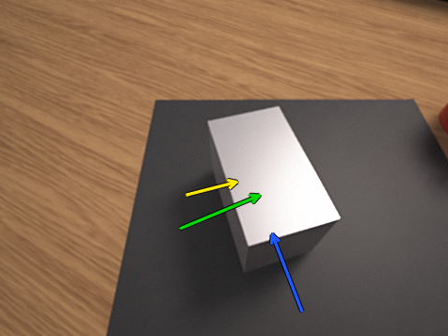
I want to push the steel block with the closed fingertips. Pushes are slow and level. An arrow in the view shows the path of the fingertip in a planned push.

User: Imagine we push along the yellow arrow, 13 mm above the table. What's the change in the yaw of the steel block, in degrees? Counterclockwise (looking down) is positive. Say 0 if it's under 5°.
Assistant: -19
